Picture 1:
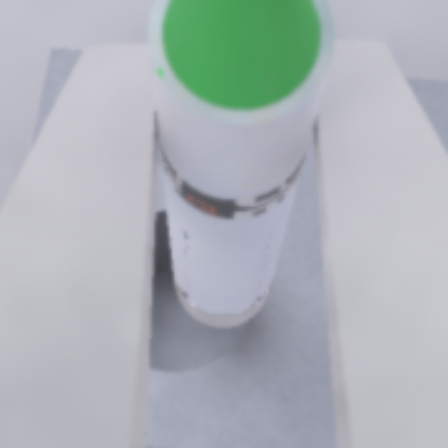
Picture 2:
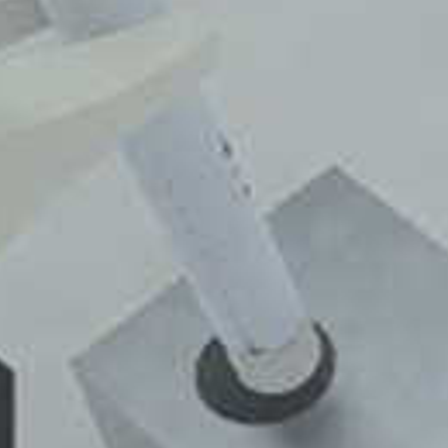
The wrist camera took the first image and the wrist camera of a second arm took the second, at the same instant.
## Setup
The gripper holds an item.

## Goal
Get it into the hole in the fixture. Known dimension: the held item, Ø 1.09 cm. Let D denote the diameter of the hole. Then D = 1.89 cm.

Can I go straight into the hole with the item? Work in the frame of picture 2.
No. Swing the item's back end 5° right and 5° away from the camera, pivoting on its leading end. Shift the item 5 mm away from the camera. Then slide it straight in.
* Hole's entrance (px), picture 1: x=176, y=287
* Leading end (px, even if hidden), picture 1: x=222, y=277
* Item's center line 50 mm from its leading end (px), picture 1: x=231, y=168
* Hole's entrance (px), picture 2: x=264, y=366
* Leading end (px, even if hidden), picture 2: x=279, y=359
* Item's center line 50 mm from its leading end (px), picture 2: x=161, y=118
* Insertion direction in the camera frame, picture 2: [0.14, 0.56, 0.81]
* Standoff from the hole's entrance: 7 mm
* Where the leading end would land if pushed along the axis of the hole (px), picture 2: x=289, y=392
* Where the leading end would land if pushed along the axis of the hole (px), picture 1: x=223, y=295
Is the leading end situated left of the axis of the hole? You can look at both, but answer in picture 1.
No
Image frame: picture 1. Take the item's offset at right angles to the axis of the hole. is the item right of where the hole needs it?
yes
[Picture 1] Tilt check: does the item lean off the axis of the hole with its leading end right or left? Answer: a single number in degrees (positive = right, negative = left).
-1
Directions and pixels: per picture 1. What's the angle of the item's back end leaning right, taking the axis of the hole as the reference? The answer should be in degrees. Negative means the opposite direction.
+1
